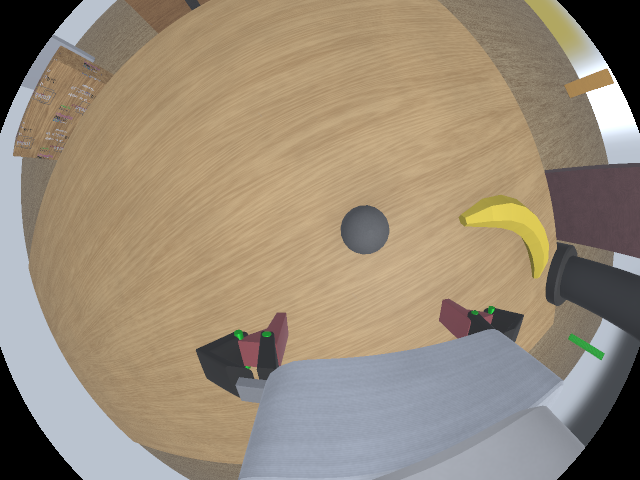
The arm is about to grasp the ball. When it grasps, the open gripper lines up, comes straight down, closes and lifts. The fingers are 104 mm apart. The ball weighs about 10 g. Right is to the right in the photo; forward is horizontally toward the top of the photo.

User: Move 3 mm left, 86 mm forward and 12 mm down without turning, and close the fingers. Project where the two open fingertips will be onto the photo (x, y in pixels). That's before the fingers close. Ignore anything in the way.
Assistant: (282, 183) and (438, 183)

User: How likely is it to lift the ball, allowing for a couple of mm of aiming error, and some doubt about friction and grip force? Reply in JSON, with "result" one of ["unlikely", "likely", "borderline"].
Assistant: {"result": "unlikely"}
